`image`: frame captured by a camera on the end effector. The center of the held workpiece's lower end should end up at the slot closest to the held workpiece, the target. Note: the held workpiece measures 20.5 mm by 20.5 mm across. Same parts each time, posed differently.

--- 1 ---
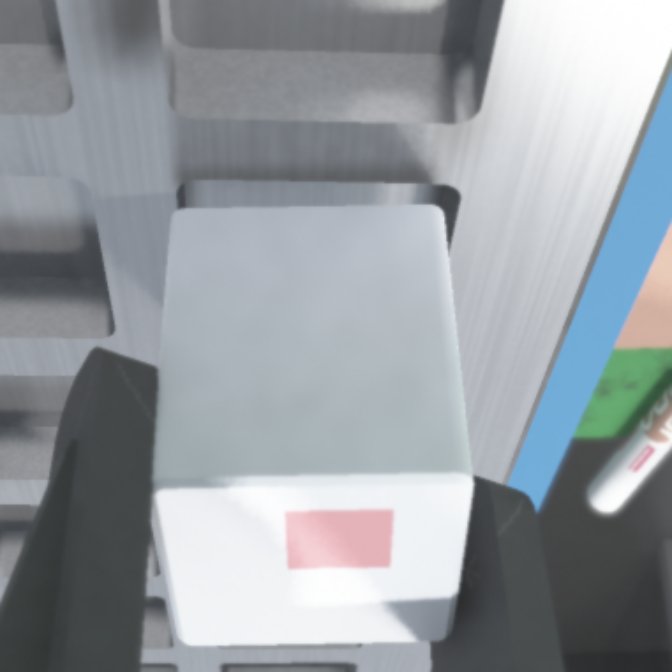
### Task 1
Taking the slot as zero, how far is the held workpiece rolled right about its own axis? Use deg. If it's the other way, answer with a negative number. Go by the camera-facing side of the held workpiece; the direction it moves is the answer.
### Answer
-3
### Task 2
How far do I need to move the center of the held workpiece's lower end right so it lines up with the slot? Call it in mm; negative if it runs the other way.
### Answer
0
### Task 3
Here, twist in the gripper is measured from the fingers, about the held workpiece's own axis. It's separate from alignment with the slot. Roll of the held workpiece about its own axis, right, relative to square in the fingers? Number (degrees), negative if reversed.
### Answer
-29
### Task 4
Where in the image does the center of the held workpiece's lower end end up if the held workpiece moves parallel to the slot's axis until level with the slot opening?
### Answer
[308, 267]
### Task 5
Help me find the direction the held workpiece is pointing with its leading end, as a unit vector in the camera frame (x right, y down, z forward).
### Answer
[-0.02, -0.80, 0.60]

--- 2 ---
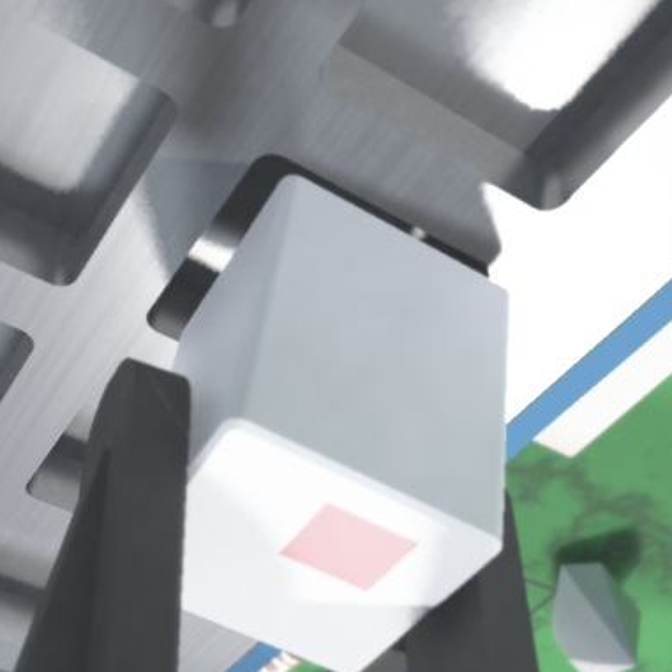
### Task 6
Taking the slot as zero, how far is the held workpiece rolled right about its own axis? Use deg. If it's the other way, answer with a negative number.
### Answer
-3
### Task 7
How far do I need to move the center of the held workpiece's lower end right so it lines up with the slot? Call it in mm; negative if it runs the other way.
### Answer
-2
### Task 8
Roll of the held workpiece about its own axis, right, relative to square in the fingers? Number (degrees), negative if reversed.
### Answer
0
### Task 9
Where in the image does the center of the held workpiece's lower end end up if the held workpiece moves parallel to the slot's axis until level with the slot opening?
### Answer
[341, 302]
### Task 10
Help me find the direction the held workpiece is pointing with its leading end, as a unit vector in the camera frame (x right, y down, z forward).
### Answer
[0.12, -0.75, 0.65]

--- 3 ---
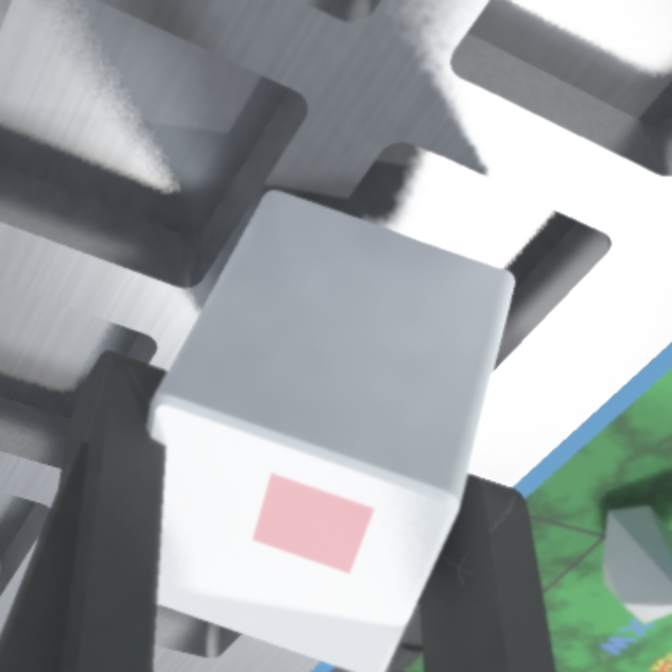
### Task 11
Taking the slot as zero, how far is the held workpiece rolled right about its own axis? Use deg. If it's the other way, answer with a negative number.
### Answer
-17
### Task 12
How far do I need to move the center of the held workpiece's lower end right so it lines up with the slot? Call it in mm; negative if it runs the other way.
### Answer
6
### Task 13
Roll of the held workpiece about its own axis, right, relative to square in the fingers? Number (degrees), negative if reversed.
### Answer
-17
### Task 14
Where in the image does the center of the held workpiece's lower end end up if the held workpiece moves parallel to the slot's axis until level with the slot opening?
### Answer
[359, 294]
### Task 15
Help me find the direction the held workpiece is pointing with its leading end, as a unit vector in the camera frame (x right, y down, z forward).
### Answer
[0.24, -0.68, 0.70]

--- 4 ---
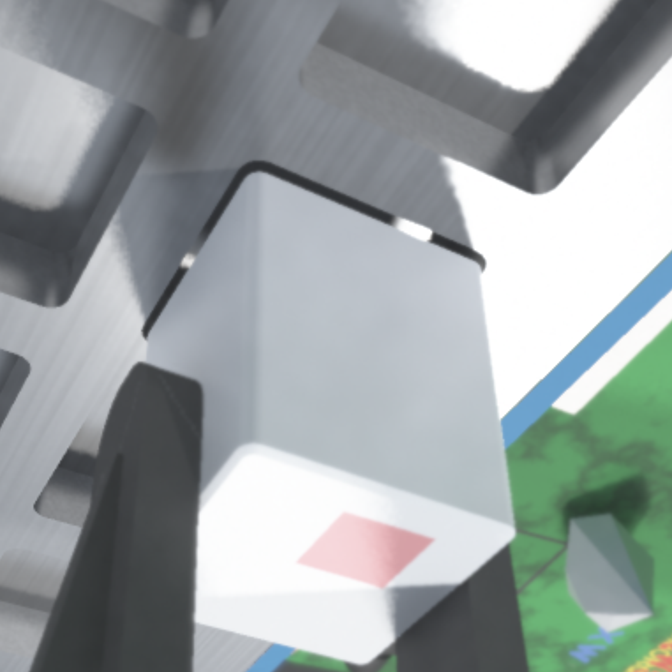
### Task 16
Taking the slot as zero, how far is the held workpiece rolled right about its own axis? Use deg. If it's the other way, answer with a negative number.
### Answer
0
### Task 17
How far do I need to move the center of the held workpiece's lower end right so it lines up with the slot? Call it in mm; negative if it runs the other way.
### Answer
0
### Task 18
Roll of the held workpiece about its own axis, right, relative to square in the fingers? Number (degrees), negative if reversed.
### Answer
0
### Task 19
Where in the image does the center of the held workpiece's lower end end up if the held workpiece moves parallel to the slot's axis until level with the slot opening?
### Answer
[309, 300]
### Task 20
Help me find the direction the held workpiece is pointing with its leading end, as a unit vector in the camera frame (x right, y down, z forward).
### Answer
[-0.02, -0.80, 0.60]
